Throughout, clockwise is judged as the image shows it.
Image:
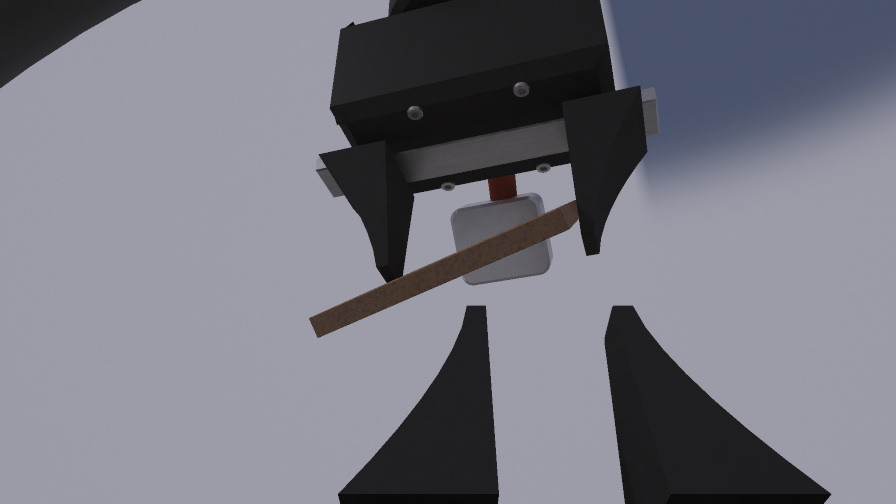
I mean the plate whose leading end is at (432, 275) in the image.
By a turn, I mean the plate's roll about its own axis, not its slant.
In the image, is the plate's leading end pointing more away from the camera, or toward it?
Toward
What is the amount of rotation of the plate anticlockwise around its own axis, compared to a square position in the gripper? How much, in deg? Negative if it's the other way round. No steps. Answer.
14
